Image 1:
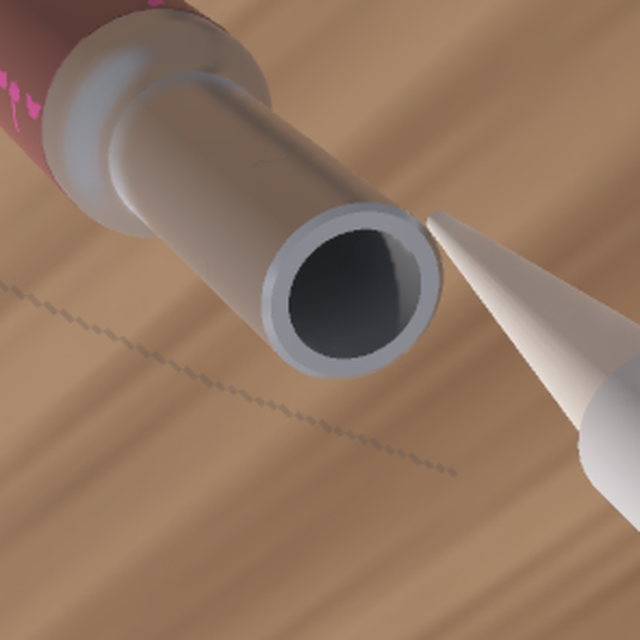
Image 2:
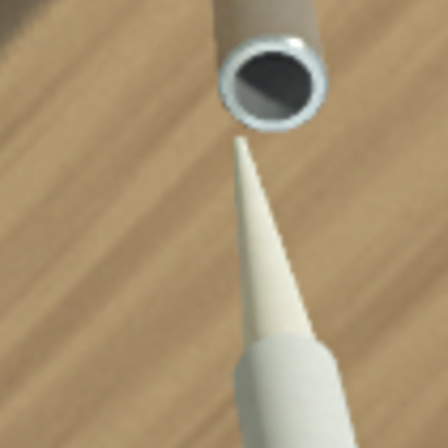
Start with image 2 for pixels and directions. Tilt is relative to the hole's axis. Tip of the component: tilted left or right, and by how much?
Left by 4°
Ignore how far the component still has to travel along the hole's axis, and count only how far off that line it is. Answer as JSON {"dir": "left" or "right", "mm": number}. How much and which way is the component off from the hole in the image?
{"dir": "left", "mm": 3.6}
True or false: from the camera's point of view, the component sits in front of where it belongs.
False
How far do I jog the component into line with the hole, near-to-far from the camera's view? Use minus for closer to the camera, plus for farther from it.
-4.2 mm
